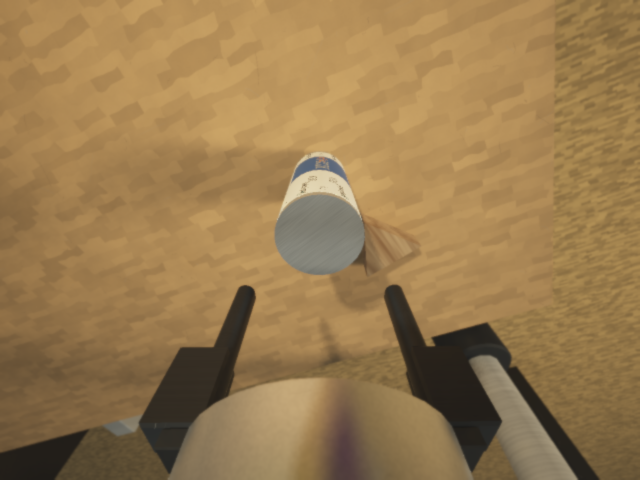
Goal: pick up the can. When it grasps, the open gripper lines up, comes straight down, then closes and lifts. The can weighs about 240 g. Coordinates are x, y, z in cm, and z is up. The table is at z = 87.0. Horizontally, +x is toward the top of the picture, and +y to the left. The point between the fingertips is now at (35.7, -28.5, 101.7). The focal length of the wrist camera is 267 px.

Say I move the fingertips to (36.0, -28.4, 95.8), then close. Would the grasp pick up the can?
No.

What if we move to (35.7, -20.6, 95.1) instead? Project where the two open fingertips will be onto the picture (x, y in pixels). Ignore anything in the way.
(176, 240) and (269, 240)

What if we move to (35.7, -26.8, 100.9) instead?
(230, 284) and (353, 284)

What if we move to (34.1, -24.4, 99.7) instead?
(204, 291) and (314, 291)

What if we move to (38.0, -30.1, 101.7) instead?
(280, 260) and (417, 259)

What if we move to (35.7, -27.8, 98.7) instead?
(255, 264) and (364, 264)

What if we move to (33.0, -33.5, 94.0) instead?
(333, 261) and (417, 261)

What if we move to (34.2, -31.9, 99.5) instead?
(313, 288) and (422, 288)

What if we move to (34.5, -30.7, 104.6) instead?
(289, 346) and (435, 346)
